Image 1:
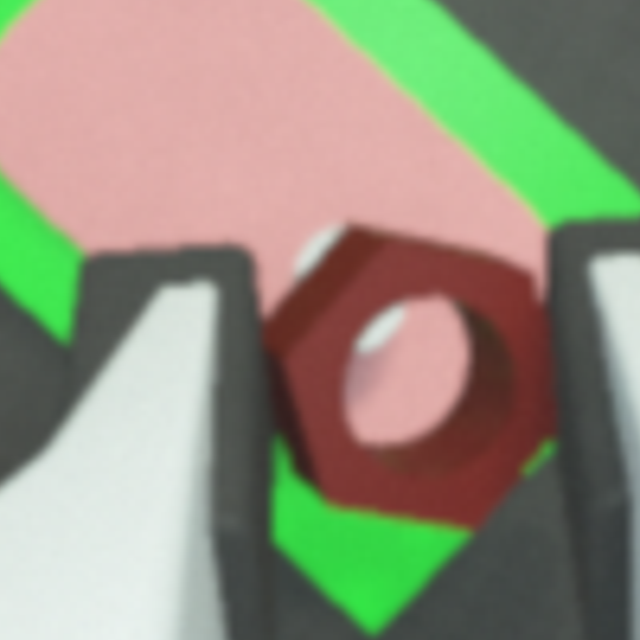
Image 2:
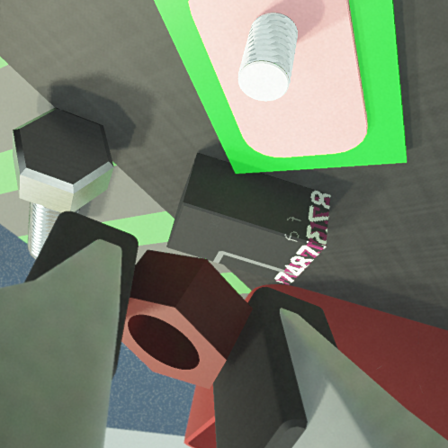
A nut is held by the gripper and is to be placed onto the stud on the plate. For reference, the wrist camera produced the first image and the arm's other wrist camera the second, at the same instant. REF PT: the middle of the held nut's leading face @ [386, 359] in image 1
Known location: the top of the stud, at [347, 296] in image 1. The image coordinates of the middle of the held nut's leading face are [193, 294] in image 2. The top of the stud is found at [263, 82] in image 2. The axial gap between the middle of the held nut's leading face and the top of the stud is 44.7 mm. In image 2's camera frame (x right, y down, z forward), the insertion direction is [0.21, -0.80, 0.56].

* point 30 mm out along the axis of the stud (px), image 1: [340, 345]
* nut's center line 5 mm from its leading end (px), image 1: [412, 375]
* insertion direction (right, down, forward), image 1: [0.06, -0.01, 1.00]
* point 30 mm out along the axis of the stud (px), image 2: [235, 213]
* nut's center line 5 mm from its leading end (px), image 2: [175, 322]
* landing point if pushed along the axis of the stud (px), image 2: [245, 78]
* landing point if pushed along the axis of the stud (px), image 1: [386, 282]

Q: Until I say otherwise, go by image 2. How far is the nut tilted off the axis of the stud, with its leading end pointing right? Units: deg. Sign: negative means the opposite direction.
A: 16

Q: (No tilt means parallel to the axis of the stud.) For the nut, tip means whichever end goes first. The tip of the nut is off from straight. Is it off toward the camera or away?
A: away

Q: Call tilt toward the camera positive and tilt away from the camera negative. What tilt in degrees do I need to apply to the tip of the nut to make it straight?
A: +10°

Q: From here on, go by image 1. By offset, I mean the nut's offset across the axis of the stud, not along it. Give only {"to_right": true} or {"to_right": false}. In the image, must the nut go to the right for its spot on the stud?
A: {"to_right": false}
